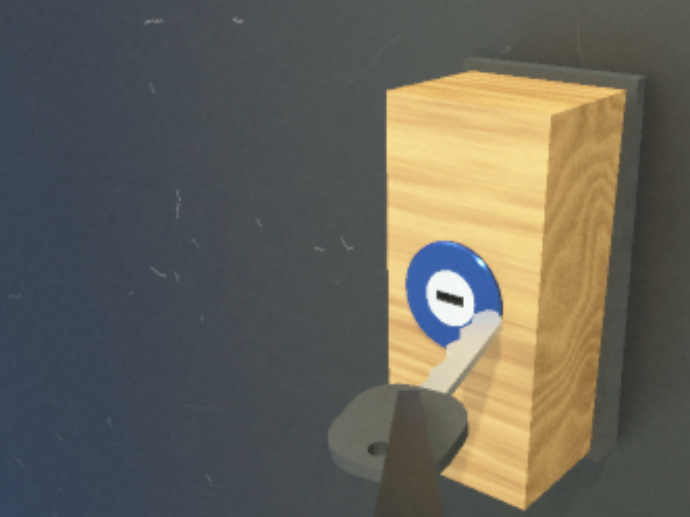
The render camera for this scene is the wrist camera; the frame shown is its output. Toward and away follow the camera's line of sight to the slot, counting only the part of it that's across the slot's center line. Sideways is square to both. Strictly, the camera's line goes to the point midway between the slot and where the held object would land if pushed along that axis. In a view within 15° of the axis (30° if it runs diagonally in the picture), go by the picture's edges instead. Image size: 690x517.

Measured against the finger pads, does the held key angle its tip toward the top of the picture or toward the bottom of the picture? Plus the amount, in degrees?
10 degrees up
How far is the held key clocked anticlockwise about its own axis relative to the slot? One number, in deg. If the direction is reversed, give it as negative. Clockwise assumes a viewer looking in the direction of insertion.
0
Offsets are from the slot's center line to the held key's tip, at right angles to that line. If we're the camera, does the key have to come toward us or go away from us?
away from us
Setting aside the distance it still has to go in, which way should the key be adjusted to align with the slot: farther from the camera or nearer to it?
Farther
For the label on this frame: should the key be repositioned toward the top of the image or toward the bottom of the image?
Top
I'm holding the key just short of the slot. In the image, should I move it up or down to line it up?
up
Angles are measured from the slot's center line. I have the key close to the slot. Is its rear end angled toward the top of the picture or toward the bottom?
Bottom
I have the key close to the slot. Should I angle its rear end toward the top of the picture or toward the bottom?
Top
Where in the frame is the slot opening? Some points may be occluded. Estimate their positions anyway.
[450, 298]
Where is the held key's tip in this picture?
[492, 314]
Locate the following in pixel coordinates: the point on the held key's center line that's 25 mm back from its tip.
[441, 378]
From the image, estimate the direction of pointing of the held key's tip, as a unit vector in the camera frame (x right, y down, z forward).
[0.47, -0.53, 0.70]
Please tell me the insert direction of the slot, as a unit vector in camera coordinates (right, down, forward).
[0.61, -0.34, 0.71]
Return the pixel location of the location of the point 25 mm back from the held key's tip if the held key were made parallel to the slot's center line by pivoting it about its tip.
[423, 355]
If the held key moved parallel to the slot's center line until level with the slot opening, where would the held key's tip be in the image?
[497, 312]
